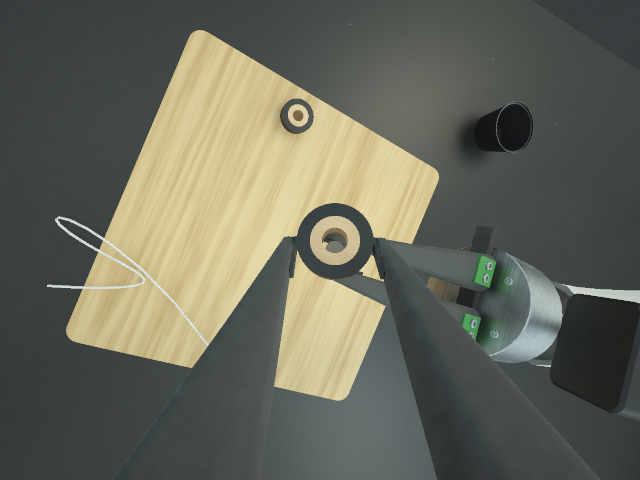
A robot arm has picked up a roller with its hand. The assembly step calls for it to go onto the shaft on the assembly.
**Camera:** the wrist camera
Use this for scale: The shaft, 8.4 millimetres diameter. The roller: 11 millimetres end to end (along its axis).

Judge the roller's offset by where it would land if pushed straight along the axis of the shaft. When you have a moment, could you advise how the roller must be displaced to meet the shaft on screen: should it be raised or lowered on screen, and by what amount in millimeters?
Lowered, 2 mm
